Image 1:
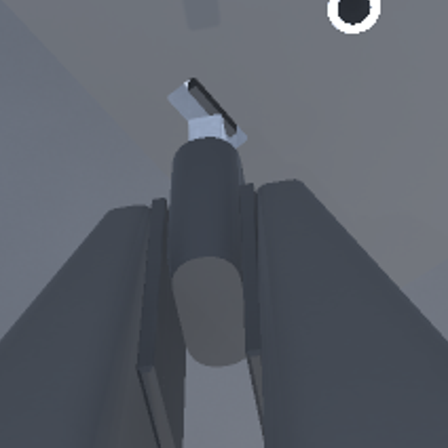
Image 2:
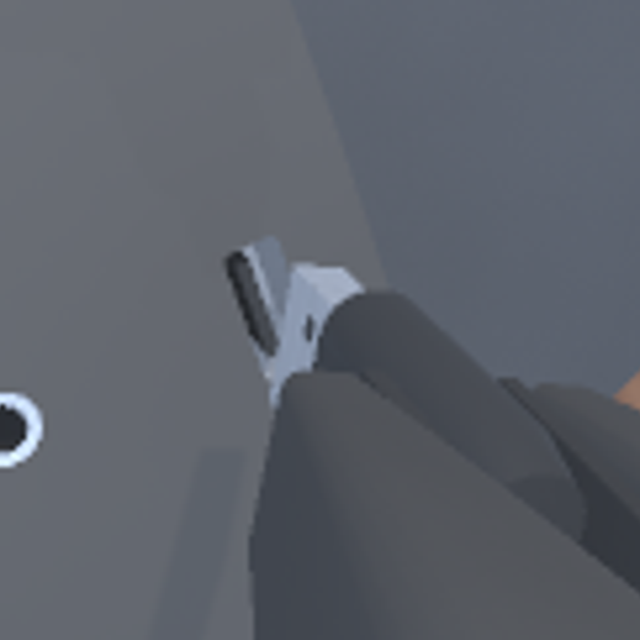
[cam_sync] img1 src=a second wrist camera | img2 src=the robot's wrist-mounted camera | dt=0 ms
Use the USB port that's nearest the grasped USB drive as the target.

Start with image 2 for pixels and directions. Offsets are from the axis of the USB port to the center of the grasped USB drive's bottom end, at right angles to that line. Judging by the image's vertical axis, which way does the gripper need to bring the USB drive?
Down
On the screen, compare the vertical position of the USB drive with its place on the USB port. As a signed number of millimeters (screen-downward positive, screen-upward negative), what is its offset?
-1 mm
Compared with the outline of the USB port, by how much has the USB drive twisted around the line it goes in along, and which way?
Clockwise, 29°.
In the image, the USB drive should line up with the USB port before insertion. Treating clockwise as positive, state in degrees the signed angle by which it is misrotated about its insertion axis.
+29°
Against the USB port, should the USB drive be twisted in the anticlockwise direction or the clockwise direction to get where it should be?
anticlockwise
